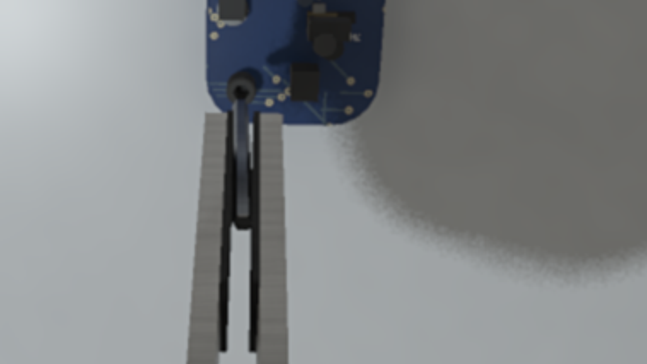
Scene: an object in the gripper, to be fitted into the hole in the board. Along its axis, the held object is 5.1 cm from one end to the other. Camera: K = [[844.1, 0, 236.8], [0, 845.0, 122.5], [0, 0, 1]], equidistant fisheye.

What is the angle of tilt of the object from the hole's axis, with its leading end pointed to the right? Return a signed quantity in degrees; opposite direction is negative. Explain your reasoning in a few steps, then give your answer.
Leading end at (240, 106)
50 mm back along its center line: (242, 219)
If it were straight, that would be at (236, 218)
The difference has a component of 6.4 px to the right
At about 6.3 px/mm, that's 6.4 / 6.3 = 1.0 mm
Its tail end leans asin(1.0 / 50) = 1° that way, so its leading end points to the left
So: -1

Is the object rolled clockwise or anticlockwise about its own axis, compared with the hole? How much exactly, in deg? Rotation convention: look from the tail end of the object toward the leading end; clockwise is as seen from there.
Hard to tell from this view: probably between 18 degrees clockwise and 11 degrees anticlockwise. A closer look or another angle would help.

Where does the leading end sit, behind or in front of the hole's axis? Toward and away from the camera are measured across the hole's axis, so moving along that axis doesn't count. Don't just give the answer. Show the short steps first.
Leading end at (240, 106), hole at (241, 92)
Gap along the axis ≈ 13.8 mm
Pushed straight in, it lands at (241, 84)
Its miss has a component of 8.1 px toward the viewer
Scale that way ≈ 4.13 px/mm
Offset = 8.1 / 4.13 = 2.0 mm
So: in front

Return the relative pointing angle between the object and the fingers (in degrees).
18 degrees

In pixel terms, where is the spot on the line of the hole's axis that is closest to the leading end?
(240, 114)
